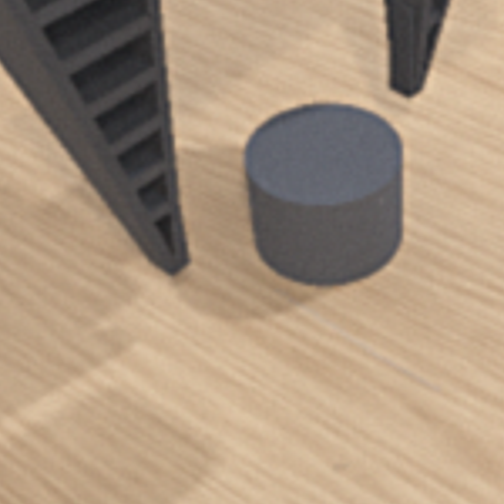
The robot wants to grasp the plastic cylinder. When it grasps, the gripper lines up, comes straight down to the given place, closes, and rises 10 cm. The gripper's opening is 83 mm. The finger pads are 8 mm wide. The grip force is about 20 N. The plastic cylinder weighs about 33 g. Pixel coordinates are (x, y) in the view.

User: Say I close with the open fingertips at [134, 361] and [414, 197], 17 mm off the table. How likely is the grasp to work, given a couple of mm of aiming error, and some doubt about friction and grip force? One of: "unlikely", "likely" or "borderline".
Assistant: unlikely
